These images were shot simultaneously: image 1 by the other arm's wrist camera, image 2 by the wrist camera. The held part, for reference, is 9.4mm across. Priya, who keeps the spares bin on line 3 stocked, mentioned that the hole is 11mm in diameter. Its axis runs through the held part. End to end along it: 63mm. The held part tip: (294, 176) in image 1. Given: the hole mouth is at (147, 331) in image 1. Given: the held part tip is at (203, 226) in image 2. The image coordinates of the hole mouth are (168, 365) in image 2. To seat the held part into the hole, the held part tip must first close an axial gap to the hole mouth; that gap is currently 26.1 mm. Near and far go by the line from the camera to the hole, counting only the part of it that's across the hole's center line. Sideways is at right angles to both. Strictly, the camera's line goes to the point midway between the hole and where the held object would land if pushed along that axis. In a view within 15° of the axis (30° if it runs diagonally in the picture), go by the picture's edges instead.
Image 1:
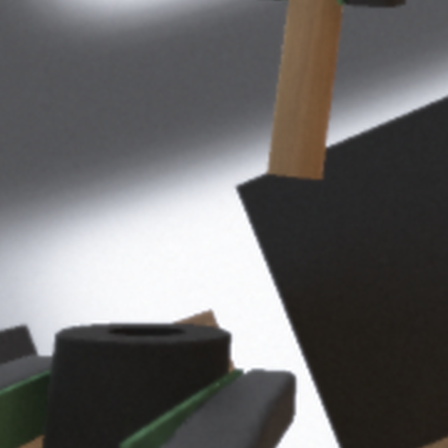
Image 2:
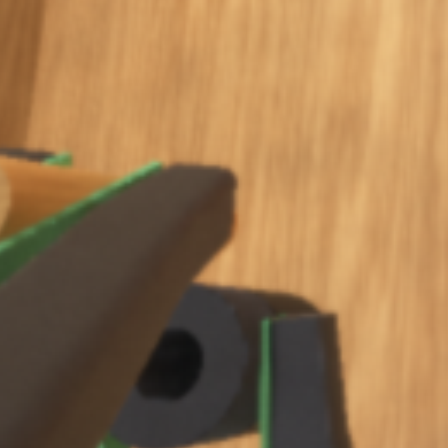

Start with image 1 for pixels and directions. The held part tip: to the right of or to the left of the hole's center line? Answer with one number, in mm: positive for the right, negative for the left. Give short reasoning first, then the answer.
Tip at (294, 176), hole at (147, 331)
Gap along the axis ≈ 26.1 mm
Pushed straight in, it lands at (280, 325)
Its miss has a component of 131.7 px to the right
Scale that way ≈ 6.55 px/mm
Offset = 131.7 / 6.55 = 20.1 mm
Answer: 20.1
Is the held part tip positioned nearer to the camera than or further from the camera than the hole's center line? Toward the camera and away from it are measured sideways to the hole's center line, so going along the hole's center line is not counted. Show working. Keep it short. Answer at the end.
Image 1: tip at (294, 176), hole at (147, 331)
Image 2: tip at (203, 226), hole at (168, 365)
Let g be the gap along the axis, d the offset away from image 1's camera, and s the offset to the right in image 1
s ≈ 20.1 mm
In image 1 it looks 27.0 mm out along the axis: 0.99 g + 0.13 d - 0.01 s = 27.0
In image 2 it looks -17.9 mm across the axis (down is positive): -0.92 d - 0.4 s = -17.9
Solving: g = 26.1 mm, d = 10.7 mm
Answer: further
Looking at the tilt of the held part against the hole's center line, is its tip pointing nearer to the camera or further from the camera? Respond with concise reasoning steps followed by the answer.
Tip at (294, 176)
30 mm back along its center line: (315, 9)
If it were straight, that would be at (309, 10)
The difference has a component of 3.0 px nearer to the camera
At about 1.31 px/mm, that's 3.0 / 1.31 = 2.3 mm
Its tail end leans asin(2.3 / 30) = 4° that way, so its tip points further from the camera
Answer: further
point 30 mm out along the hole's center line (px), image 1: (168, 138)
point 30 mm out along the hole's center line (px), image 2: (69, 369)
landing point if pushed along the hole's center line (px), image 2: (269, 240)
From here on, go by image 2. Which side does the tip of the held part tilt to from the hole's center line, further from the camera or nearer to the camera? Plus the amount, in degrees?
4 degrees further
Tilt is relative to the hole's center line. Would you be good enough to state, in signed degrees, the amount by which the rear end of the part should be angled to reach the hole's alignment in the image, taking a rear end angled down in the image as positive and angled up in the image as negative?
-3°
